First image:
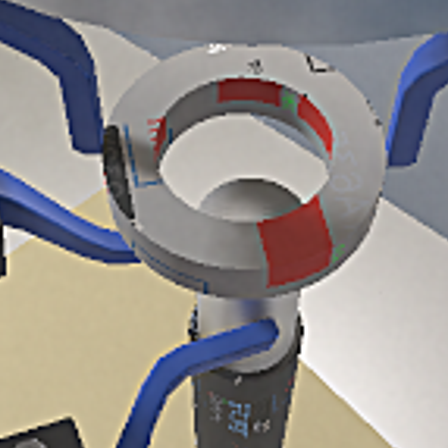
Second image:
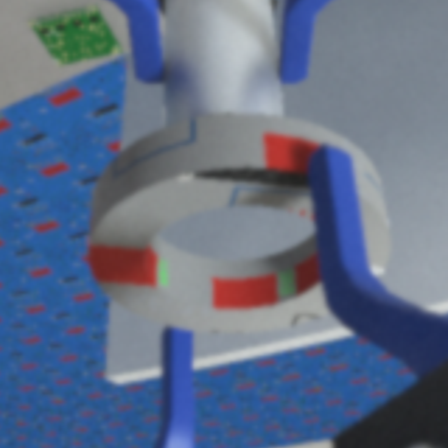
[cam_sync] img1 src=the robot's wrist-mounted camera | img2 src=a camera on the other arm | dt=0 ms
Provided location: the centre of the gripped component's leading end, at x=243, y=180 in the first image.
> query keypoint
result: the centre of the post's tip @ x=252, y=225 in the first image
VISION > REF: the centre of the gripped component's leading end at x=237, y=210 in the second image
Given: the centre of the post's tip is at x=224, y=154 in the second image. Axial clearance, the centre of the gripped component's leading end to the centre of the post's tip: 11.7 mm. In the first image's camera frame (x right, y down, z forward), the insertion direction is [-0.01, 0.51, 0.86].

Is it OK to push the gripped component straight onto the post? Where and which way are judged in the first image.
Yes. It's lined up and straight, so guide it straight on.
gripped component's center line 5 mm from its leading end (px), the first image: x=244, y=161
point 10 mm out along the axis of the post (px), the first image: x=254, y=191
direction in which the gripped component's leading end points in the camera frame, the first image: [-0.01, 0.51, 0.86]
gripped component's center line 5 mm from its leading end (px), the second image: x=238, y=238
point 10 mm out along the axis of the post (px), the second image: x=226, y=206
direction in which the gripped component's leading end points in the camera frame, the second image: [-0.02, -0.77, 0.64]
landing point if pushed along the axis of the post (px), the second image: x=234, y=149
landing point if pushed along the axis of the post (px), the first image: x=241, y=220
